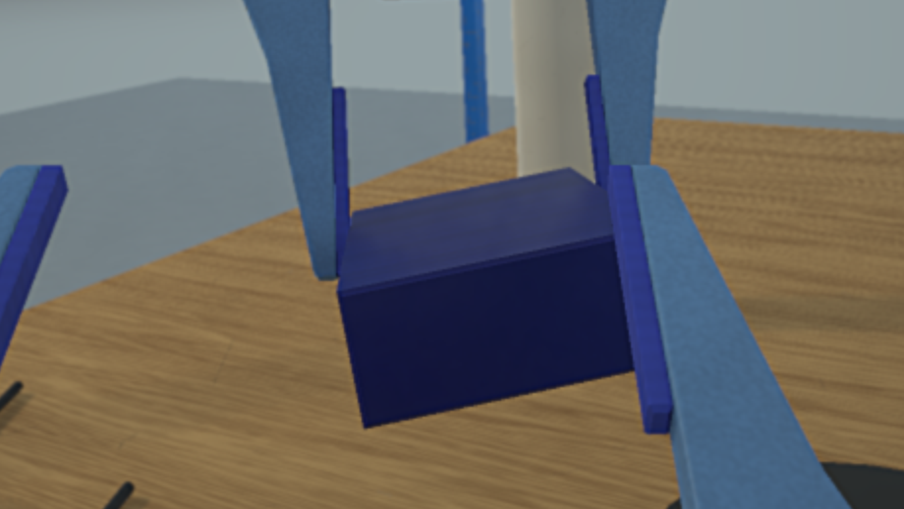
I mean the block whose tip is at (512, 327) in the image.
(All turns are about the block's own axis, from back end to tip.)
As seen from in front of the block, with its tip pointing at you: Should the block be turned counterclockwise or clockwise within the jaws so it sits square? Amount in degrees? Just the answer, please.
Clockwise, 8.4°
